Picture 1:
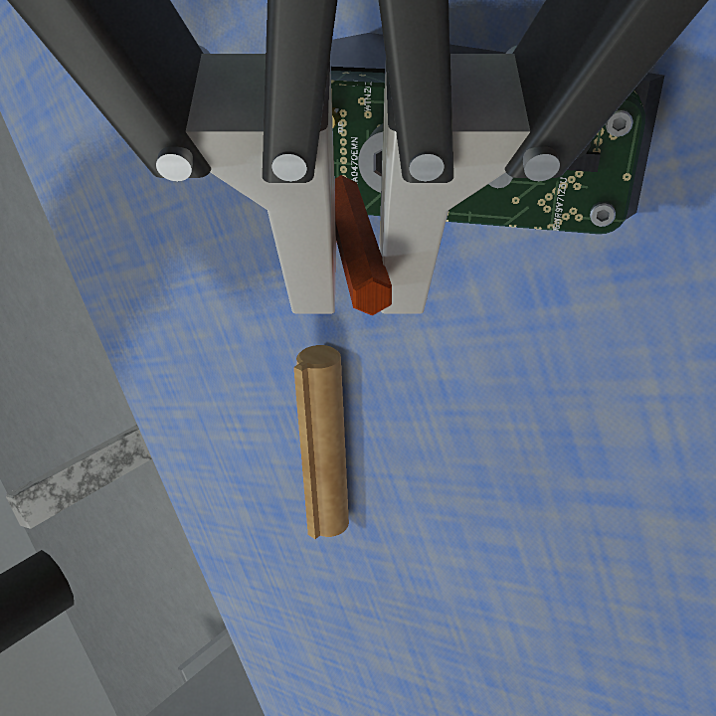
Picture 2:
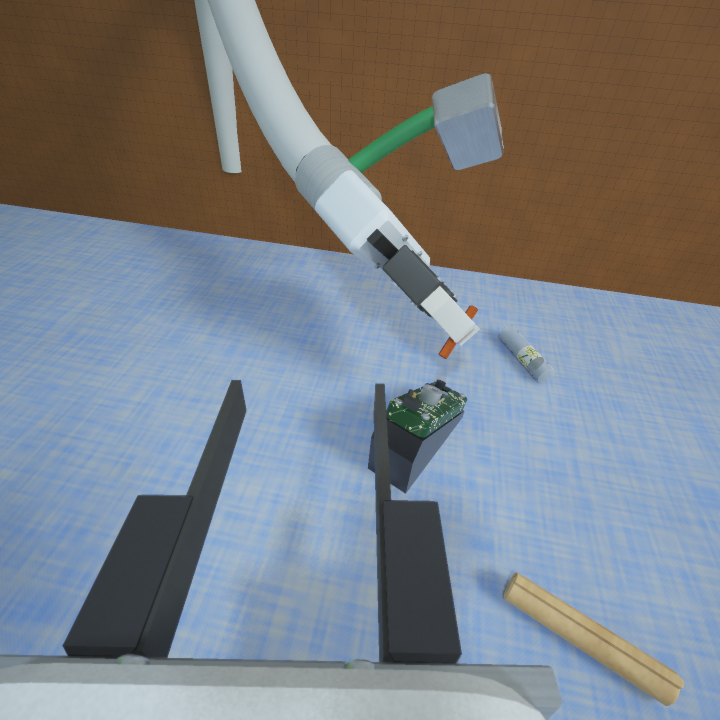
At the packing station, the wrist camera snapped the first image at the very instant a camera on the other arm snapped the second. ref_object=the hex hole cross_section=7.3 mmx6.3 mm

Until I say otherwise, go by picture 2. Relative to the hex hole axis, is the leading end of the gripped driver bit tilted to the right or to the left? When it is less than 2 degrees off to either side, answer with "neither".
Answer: left
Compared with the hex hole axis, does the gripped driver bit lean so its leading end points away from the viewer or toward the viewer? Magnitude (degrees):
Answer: toward, 19 degrees
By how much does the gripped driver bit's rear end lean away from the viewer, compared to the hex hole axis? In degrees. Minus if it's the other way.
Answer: 19
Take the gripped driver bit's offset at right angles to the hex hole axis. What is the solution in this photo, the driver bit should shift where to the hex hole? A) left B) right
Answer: B
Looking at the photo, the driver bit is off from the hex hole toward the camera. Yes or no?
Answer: Yes
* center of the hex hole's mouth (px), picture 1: [389, 163]
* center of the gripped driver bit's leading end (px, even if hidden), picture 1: [341, 190]
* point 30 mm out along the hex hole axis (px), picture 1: [359, 212]
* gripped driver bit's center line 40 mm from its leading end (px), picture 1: [372, 298]
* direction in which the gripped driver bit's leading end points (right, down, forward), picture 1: [-0.14, -0.58, 0.80]
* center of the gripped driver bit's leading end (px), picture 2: [442, 356]
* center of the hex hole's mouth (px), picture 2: [433, 389]
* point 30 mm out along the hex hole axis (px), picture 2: [449, 350]
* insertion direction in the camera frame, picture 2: [-0.33, 0.89, 0.30]
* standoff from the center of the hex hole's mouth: 2.5 cm
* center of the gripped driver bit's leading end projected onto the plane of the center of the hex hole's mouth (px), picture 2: [428, 389]
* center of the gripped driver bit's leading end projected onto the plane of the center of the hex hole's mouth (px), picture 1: [368, 153]
